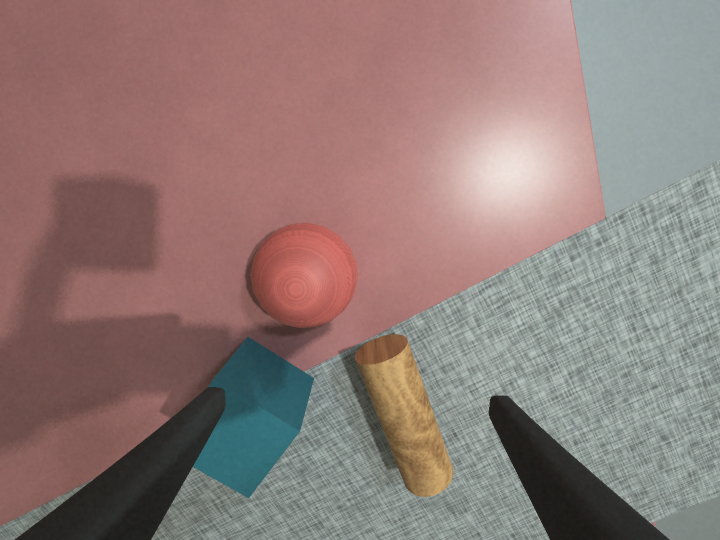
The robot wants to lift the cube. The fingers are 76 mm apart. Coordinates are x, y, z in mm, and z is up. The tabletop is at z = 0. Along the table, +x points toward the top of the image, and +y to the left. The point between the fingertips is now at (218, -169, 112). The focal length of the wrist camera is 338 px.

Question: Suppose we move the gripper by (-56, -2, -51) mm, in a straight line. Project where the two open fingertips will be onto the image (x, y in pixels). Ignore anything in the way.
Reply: (282, 440) and (443, 445)

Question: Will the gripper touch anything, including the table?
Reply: No
